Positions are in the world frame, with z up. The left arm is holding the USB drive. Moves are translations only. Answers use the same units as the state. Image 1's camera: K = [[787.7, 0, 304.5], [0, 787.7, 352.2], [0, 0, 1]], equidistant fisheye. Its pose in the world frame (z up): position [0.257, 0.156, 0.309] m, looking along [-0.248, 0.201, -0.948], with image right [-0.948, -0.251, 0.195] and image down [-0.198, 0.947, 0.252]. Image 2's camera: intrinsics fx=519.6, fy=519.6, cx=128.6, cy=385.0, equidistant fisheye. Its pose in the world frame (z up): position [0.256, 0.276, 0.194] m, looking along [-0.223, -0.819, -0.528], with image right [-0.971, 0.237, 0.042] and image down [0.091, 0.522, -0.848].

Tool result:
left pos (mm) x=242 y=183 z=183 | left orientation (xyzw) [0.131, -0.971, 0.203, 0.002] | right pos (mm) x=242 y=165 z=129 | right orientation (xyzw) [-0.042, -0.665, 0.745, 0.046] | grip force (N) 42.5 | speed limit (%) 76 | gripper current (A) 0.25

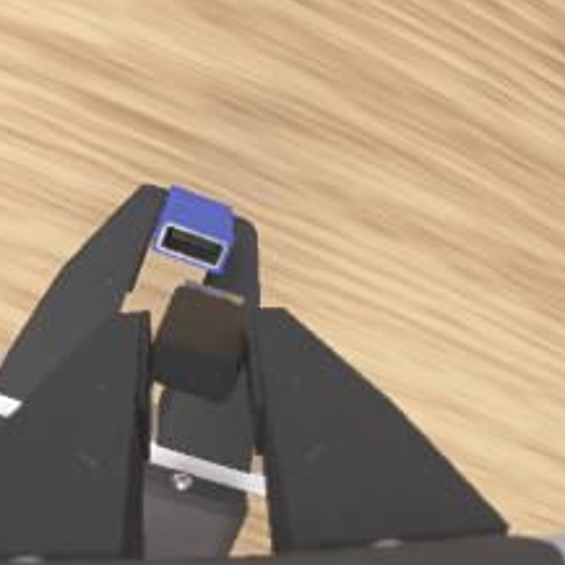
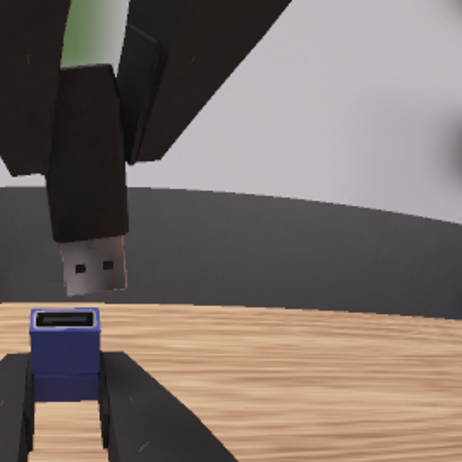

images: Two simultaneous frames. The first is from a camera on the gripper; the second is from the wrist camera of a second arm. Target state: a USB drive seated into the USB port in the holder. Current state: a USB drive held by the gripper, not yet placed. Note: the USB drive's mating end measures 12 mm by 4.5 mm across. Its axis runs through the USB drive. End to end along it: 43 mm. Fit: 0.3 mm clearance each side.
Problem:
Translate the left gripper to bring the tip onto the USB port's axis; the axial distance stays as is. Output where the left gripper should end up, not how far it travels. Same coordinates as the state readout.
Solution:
x=248 y=178 z=184
